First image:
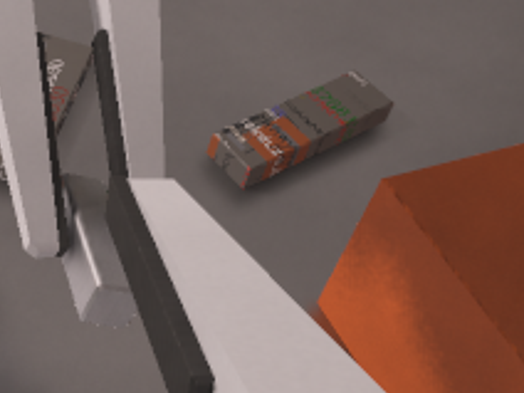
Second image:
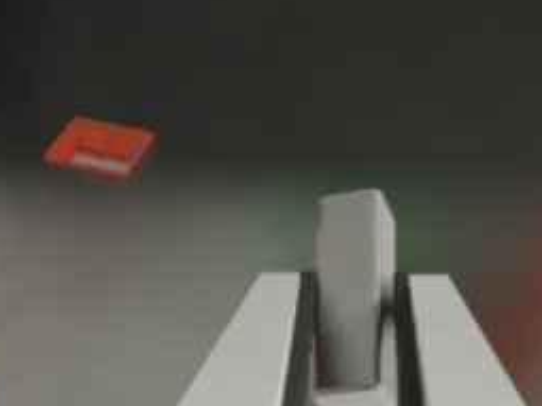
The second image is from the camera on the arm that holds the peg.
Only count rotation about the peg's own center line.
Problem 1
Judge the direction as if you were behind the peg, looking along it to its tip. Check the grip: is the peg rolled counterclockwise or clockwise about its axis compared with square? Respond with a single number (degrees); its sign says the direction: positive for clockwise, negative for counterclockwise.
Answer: -17.0
